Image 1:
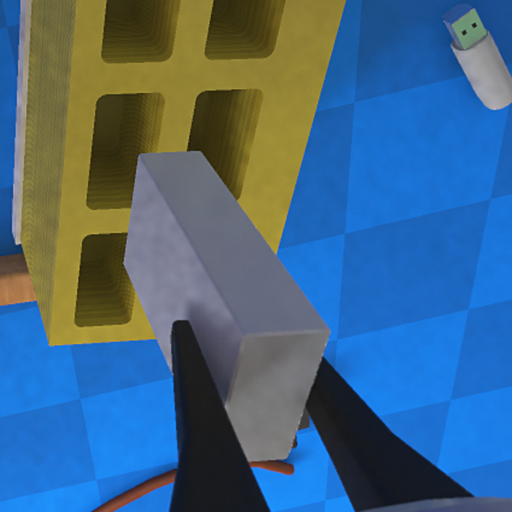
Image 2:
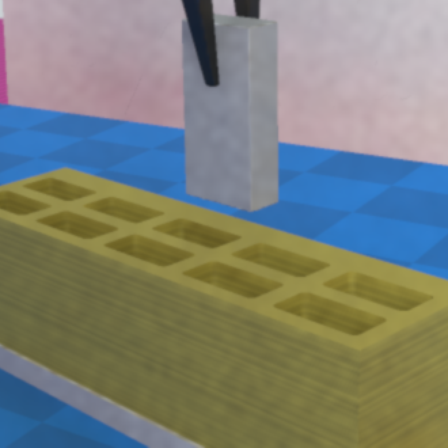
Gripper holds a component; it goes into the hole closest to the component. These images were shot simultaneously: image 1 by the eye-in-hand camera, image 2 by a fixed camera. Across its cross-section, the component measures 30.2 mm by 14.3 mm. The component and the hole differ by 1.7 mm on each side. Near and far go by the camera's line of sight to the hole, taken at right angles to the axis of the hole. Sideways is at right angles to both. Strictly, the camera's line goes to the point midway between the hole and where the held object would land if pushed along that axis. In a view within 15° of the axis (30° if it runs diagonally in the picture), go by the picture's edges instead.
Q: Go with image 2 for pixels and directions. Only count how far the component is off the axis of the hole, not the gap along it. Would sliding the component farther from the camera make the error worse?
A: Yes

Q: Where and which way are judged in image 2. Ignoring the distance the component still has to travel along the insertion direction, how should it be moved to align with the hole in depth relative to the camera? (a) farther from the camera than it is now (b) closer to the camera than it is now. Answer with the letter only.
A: b
